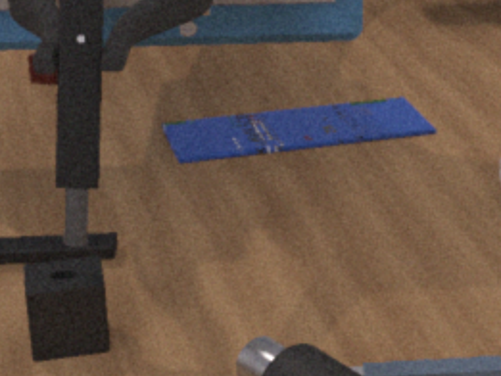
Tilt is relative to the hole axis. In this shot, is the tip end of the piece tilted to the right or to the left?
It's tilted to the left.

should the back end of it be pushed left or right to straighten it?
left

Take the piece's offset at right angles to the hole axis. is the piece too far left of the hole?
no

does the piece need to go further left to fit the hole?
yes

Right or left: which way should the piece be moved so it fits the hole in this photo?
left

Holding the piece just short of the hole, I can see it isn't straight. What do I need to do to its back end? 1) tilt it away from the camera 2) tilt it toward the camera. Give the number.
2

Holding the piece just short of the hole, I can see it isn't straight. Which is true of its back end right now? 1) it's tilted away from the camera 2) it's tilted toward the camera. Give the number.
1
